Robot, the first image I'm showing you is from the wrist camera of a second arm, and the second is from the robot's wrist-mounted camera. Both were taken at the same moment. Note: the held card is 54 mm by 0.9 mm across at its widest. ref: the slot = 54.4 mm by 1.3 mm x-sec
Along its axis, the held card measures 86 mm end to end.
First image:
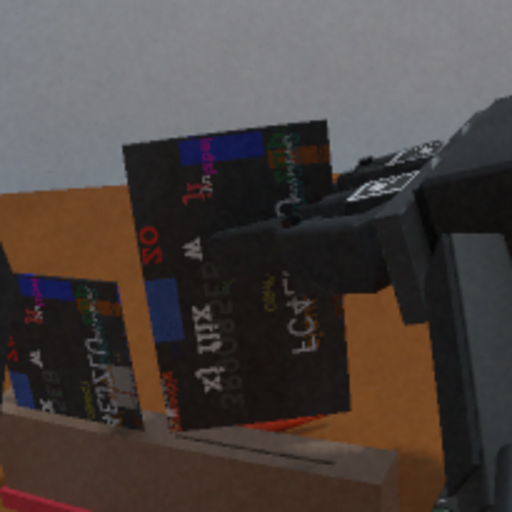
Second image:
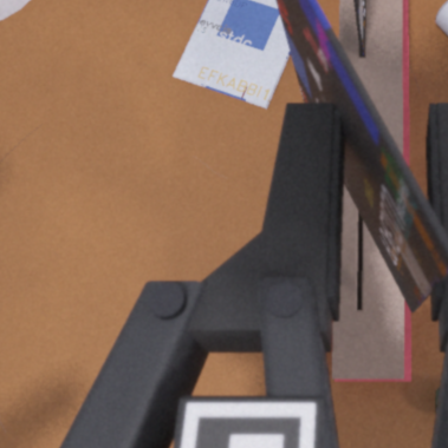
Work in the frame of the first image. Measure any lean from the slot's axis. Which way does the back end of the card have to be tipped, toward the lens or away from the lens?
Toward the lens

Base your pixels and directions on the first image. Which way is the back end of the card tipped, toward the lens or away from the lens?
Away from the lens

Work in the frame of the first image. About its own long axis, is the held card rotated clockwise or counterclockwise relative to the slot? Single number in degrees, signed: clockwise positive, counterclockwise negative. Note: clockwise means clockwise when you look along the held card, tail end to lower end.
-28

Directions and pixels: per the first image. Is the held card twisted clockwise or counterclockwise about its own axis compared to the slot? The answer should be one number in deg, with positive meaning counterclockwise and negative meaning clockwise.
28

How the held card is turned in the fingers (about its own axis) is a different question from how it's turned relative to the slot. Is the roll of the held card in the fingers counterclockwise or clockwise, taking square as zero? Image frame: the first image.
counterclockwise

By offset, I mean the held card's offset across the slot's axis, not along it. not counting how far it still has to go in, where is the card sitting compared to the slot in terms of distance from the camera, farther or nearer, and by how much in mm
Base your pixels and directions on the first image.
nearer, 1.9 mm

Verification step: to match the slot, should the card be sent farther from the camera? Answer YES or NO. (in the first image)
YES
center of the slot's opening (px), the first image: (251,449)
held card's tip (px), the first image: (260,422)
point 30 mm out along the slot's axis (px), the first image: (240,361)
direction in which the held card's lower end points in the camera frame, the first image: [0.13, 0.93, 0.35]
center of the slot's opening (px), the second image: (360,199)
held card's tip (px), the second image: (358,208)
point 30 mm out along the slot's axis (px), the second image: (353,171)
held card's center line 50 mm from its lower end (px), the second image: (352,146)
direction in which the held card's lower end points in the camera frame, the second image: [-0.02, 0.28, 0.96]
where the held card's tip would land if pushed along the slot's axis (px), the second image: (360,215)
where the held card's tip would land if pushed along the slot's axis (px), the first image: (264,451)

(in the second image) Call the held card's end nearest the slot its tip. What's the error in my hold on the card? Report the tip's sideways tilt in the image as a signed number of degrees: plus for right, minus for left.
-2°

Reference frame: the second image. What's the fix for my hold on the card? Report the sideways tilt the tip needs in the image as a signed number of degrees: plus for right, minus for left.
2°
